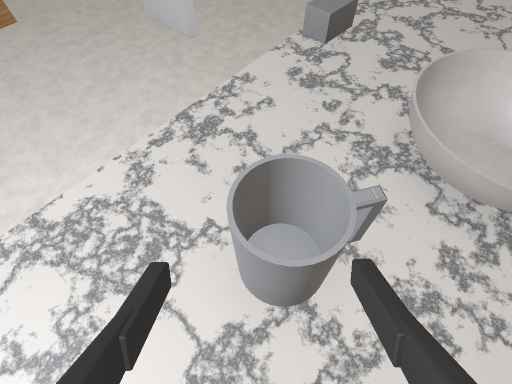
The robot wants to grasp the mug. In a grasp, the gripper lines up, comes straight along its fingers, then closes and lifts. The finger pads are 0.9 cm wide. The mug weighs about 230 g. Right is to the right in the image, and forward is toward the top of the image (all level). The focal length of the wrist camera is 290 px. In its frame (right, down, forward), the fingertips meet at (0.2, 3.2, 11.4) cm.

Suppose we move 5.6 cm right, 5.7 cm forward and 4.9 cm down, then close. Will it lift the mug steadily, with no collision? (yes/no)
yes

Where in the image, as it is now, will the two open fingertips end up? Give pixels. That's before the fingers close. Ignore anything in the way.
(292, 209) and (404, 207)

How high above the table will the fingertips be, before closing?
8.8 cm

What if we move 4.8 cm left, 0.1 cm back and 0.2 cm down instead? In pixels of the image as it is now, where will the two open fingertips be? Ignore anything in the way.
(52, 278) and (228, 276)

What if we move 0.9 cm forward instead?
(174, 252) and (347, 249)

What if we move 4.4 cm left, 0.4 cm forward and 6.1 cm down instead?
(124, 299) and (246, 297)

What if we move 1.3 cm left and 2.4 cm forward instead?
(150, 221) and (311, 218)
